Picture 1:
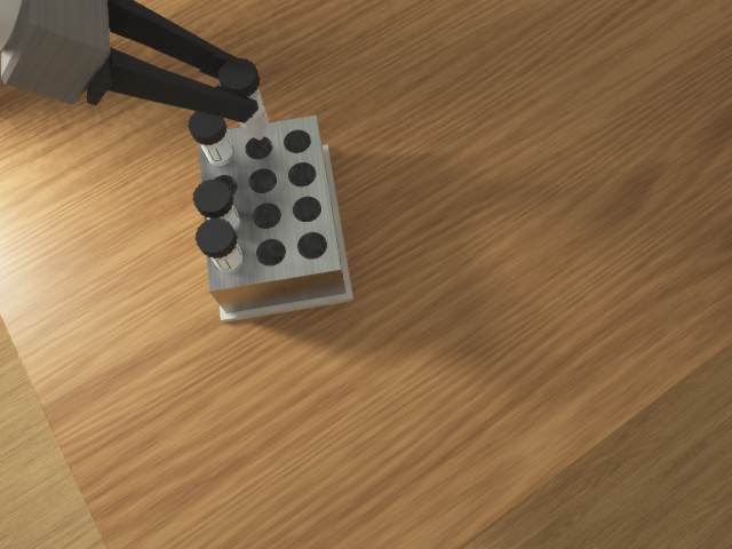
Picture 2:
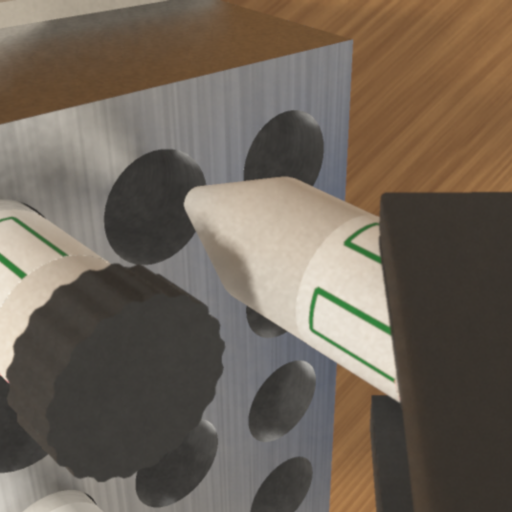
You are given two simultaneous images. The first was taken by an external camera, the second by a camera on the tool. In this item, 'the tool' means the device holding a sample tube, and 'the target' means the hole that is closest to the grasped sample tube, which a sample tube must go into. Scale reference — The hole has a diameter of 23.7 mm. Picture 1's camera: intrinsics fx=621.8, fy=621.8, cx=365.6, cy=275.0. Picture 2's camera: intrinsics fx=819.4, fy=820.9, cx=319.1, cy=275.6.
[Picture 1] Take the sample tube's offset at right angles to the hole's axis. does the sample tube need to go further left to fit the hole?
yes
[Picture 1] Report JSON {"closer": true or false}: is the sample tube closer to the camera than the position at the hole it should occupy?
{"closer": false}
